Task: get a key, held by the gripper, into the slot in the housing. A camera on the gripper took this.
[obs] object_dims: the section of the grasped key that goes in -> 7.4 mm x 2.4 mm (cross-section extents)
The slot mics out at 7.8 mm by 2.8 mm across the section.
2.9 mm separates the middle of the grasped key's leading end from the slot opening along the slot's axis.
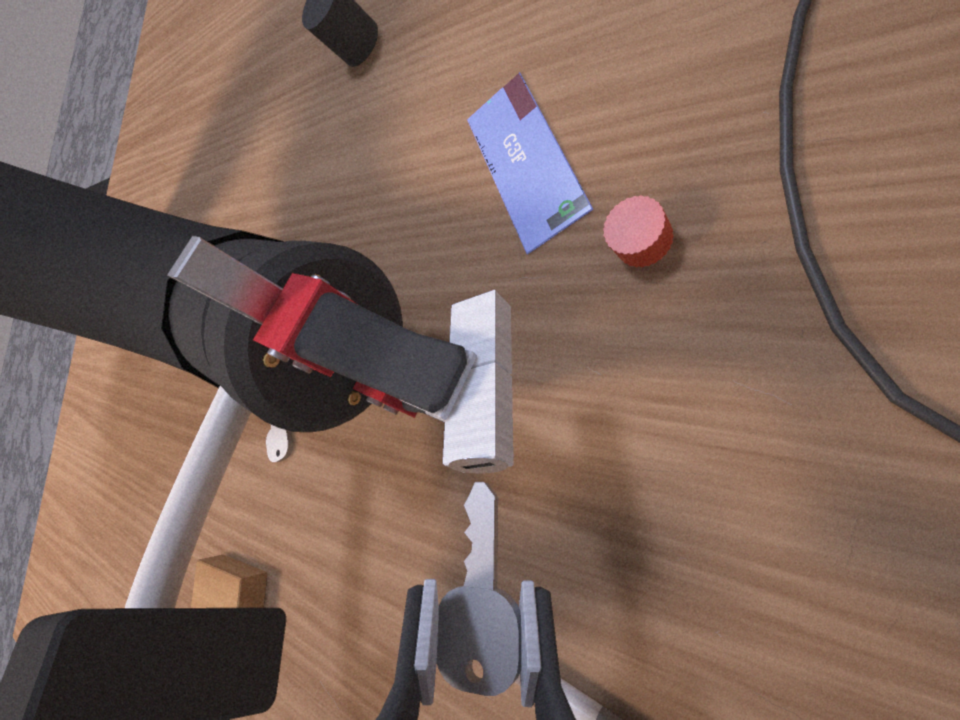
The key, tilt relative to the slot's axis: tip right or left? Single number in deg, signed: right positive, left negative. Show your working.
Tip at (481, 482)
30 mm back along its center line: (478, 631)
If it were straight, that would be at (479, 635)
The difference has a component of 0.8 px left
At about 4.9 px/mm, that's 0.8 / 4.9 = 0.2 mm
Its back end leans asin(0.2 / 30) = 0° that way
Answer: 0

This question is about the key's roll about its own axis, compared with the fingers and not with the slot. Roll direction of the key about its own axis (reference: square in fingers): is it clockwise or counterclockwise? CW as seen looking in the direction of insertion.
Counterclockwise

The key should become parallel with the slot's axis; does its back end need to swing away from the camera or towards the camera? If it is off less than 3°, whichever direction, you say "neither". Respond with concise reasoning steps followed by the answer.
If it were straight, the key would be seen about 77° from end-on
It's seen about 87° from end-on
Its back end leans 87 - 77 = 10° away from the camera, so its tip points towards the camera
Answer: Towards

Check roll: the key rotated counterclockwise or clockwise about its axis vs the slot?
Clockwise

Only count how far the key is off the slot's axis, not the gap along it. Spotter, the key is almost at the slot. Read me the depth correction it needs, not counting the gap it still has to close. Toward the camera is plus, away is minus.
+4.0 mm

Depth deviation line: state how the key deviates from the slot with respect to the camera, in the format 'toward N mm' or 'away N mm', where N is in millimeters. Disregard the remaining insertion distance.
away 4.0 mm
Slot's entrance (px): (478, 465)
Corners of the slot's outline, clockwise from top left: (460, 466), (490, 462), (496, 465), (466, 469)
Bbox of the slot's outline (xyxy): [460, 462, 496, 469]
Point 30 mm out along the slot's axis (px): (475, 619)
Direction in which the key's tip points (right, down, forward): [0.02, -0.95, 0.32]
